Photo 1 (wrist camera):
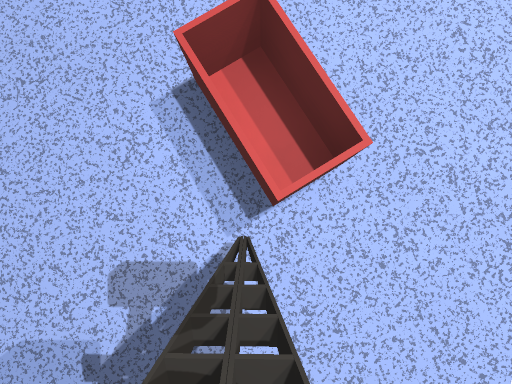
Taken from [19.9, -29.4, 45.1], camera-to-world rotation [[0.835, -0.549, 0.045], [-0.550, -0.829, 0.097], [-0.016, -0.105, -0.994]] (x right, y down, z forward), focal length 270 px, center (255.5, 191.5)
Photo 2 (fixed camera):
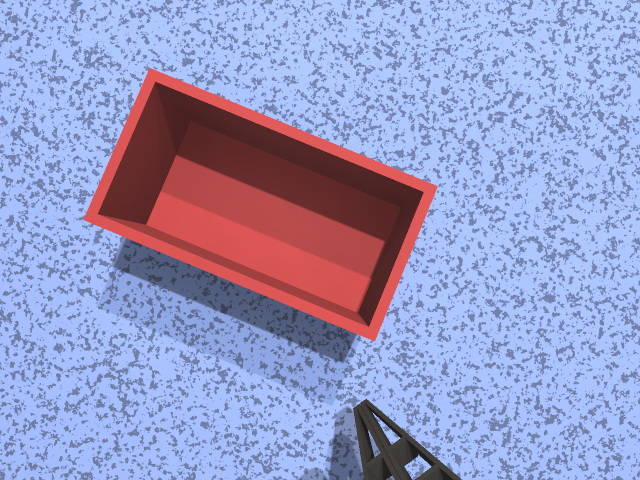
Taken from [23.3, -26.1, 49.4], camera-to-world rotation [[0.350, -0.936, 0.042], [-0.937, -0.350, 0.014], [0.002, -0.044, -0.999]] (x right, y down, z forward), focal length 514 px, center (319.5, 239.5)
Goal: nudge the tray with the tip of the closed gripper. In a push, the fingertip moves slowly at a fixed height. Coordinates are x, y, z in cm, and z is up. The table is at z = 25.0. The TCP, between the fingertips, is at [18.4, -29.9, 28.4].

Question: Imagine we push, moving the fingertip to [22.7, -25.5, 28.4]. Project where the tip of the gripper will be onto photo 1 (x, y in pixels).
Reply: [263, 143]

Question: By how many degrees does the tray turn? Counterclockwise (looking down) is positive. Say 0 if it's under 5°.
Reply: 12

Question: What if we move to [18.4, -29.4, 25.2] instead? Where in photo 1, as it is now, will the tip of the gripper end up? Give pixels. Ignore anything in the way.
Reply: [243, 232]

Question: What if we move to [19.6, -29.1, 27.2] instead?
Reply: [253, 219]
